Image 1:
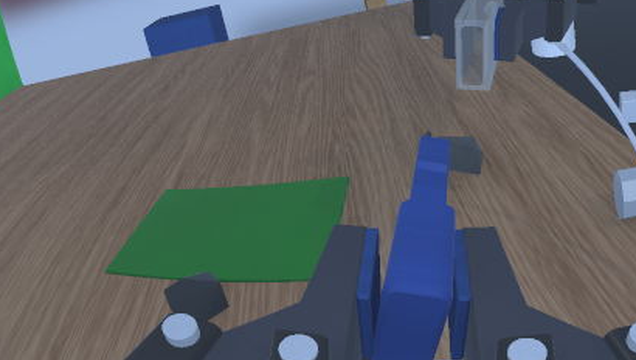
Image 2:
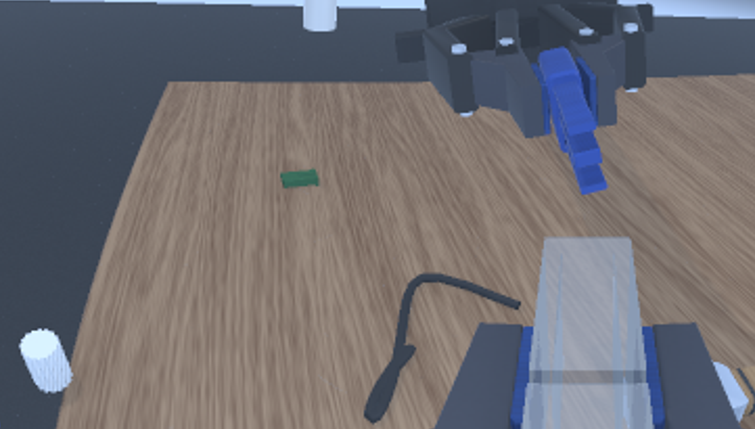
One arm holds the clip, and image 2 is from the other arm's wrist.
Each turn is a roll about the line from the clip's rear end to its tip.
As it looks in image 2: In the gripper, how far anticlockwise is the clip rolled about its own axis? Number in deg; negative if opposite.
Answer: +7.4
